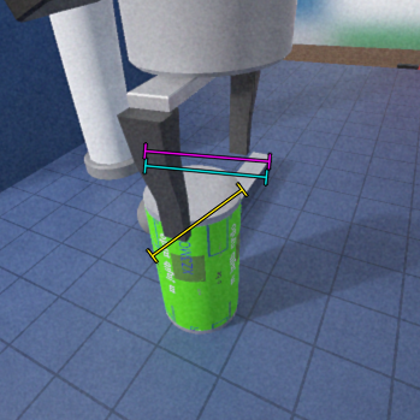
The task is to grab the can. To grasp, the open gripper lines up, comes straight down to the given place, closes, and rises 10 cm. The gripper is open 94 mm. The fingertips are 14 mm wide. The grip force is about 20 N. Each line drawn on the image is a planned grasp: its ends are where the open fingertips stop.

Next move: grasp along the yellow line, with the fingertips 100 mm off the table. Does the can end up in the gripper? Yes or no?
Yes
